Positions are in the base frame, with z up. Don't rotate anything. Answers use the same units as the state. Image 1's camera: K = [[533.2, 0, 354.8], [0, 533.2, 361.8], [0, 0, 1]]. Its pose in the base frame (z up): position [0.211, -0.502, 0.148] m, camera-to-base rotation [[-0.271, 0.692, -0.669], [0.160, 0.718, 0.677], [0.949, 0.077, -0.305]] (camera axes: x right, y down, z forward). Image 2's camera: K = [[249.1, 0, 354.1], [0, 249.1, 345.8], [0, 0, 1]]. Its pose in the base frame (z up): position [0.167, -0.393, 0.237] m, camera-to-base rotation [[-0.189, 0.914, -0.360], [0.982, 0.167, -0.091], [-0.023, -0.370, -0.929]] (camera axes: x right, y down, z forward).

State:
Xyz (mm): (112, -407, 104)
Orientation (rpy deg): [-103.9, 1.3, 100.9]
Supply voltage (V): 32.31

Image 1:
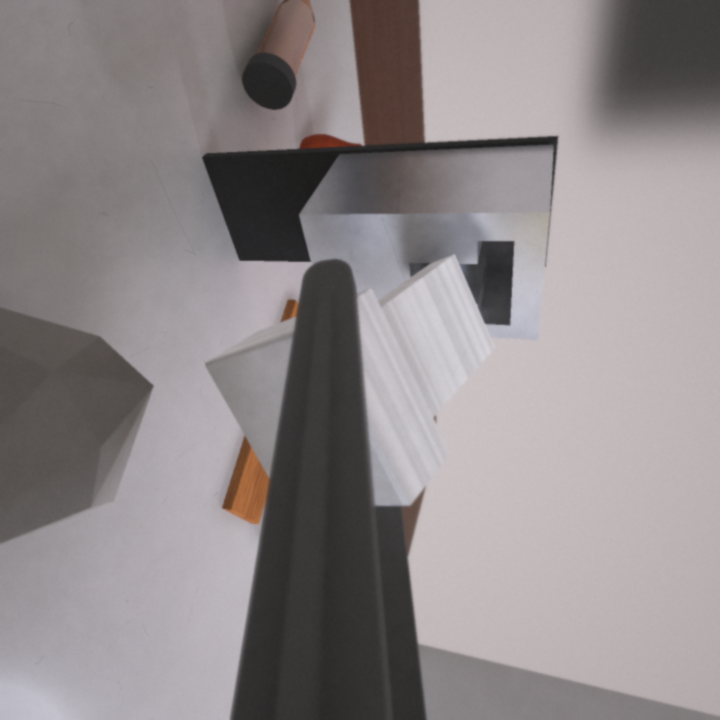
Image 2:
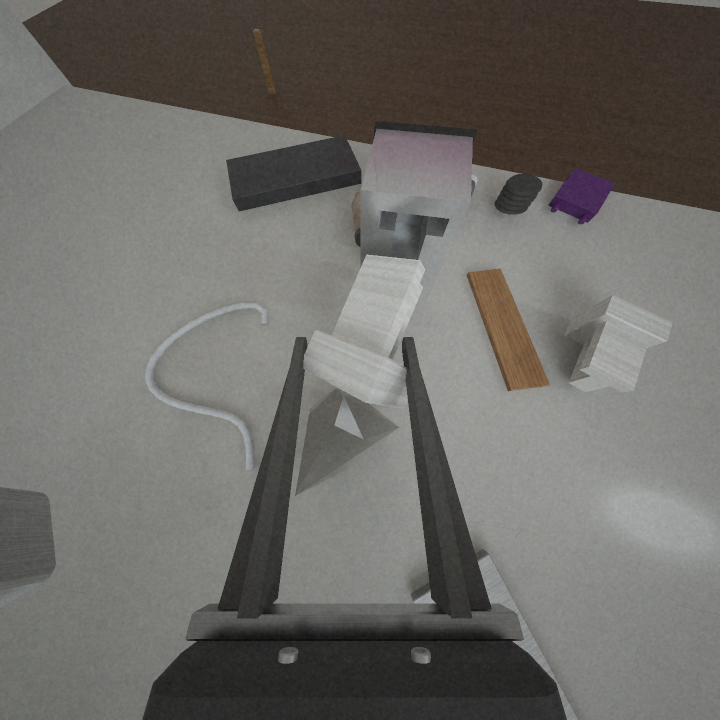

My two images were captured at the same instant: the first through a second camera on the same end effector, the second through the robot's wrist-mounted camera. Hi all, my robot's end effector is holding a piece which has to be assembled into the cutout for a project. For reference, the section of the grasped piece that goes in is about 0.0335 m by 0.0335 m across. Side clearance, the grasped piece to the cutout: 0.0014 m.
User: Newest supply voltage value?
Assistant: 32.31 V

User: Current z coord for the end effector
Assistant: 104 mm

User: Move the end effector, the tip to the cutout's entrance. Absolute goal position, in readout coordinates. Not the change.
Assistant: (94, -407, 111)
